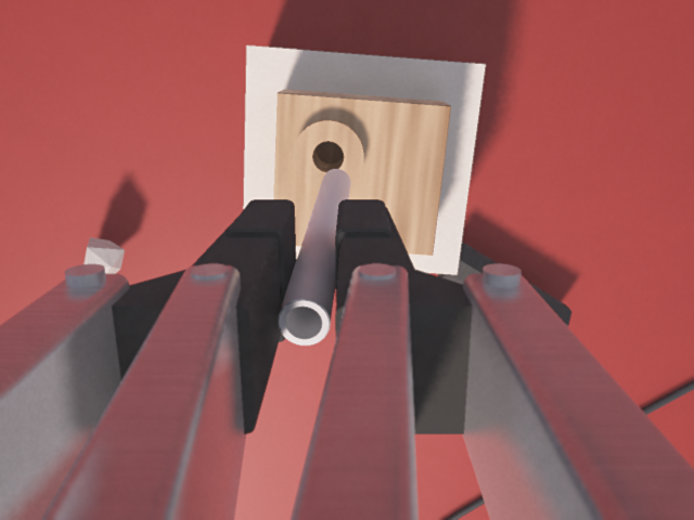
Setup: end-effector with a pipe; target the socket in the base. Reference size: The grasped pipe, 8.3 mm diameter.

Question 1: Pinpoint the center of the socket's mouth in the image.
(328, 157)
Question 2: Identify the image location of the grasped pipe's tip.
(336, 182)
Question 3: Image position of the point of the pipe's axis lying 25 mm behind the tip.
(330, 208)
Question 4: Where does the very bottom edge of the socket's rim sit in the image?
(328, 172)
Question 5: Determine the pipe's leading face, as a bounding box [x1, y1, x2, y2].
[322, 168, 350, 196]
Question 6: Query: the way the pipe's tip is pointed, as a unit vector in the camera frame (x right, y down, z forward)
[0.03, -0.37, 0.93]
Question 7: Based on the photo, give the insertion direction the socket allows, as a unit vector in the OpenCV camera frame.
[0.00, -0.31, 0.95]
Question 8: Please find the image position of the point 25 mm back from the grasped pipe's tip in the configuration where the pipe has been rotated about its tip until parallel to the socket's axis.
(333, 201)
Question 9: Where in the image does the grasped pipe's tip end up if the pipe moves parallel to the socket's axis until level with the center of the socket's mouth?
(338, 168)
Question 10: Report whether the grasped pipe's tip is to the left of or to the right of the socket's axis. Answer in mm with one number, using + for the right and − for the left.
3.3
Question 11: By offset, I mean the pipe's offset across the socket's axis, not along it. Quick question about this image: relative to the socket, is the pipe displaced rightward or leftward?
It's displaced rightward.
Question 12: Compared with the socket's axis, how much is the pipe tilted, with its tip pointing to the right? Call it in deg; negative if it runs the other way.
2
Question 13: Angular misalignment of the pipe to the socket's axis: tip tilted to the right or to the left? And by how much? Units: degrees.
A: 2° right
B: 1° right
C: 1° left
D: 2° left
A
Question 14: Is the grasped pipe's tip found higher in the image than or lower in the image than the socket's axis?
Lower
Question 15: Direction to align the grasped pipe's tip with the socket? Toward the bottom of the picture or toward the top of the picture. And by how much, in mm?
3.7 mm up
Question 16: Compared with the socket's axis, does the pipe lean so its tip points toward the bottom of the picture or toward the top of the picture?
Up
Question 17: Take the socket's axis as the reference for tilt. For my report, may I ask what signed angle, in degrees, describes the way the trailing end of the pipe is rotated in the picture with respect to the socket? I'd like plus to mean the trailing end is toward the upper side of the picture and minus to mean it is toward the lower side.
-4°
